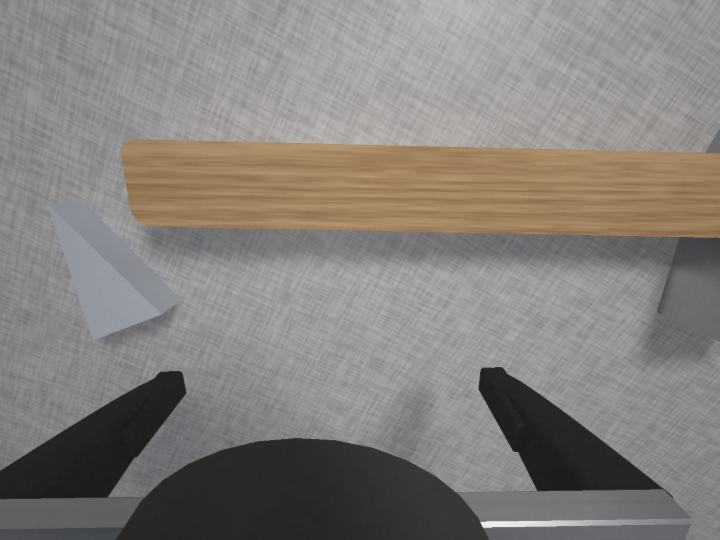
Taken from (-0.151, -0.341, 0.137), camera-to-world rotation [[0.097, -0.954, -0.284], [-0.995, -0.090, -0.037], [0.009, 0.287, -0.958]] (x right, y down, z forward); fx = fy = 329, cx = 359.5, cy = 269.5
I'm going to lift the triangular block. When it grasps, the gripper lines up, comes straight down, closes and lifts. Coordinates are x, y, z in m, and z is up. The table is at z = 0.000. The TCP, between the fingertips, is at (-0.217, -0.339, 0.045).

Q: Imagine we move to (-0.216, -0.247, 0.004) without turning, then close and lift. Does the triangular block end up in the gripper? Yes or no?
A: Yes

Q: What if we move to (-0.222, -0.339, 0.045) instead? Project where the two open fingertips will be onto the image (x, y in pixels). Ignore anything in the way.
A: (186, 395) and (475, 391)

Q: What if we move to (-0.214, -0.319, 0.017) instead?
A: (169, 330) and (406, 327)

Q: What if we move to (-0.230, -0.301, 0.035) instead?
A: (93, 387) and (357, 384)

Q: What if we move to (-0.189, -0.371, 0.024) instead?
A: (299, 287) and (559, 284)
